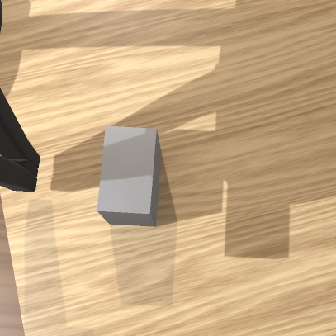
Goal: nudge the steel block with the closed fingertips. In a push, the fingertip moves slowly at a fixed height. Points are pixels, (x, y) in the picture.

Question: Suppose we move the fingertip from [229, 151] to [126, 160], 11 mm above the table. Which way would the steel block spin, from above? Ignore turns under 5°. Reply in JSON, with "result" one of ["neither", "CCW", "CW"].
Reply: {"result": "CCW"}

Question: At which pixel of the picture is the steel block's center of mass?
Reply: [131, 178]

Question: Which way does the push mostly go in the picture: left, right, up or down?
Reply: left
